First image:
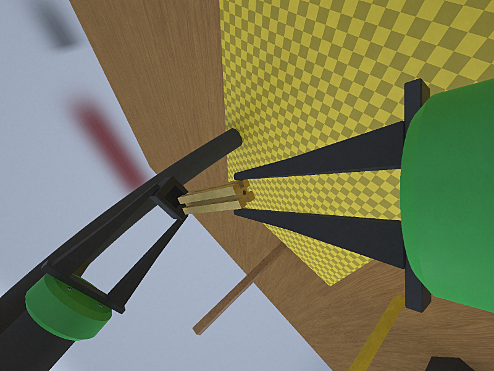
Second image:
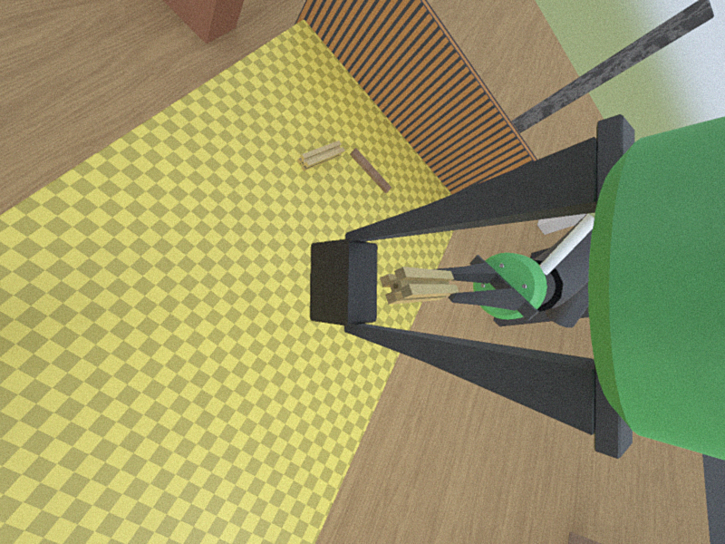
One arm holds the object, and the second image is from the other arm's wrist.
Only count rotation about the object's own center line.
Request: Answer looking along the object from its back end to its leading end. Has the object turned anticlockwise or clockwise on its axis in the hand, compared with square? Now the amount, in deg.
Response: anticlockwise, 24°
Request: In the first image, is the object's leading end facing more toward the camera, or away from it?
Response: away
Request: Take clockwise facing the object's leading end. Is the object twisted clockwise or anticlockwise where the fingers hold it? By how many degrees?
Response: clockwise, 24°
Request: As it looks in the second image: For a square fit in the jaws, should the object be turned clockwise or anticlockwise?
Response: anticlockwise
